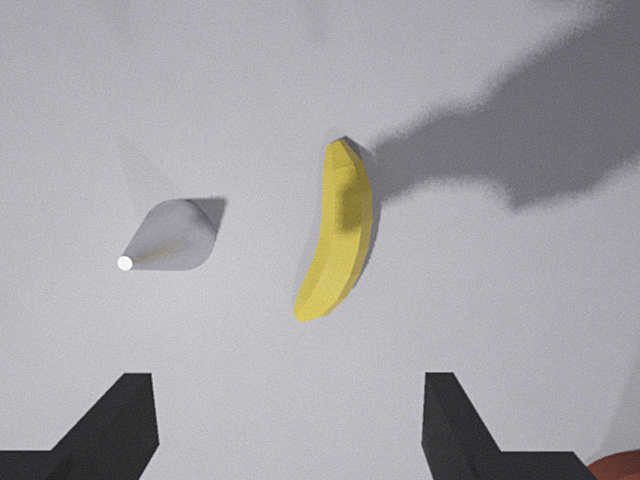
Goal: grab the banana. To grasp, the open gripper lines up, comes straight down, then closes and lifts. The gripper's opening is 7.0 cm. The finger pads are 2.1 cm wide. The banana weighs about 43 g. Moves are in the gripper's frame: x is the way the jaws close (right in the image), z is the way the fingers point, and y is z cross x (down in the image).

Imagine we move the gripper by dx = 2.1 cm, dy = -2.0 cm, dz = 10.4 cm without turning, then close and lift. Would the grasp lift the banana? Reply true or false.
false
